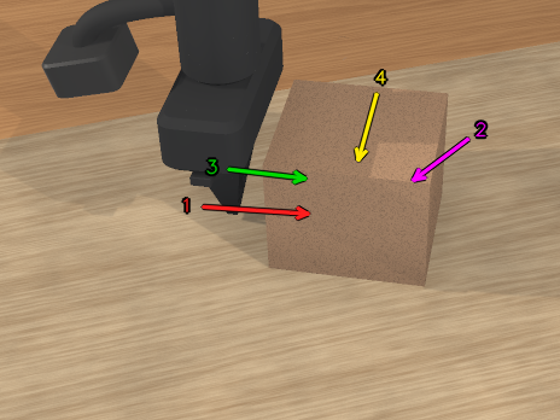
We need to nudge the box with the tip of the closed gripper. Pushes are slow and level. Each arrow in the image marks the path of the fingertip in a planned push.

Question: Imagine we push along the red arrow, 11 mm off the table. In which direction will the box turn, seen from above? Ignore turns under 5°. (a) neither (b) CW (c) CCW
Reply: a

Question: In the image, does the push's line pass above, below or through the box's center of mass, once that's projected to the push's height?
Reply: Through it

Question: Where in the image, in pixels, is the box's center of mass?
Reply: (358, 180)

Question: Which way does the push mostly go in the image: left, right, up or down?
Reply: right
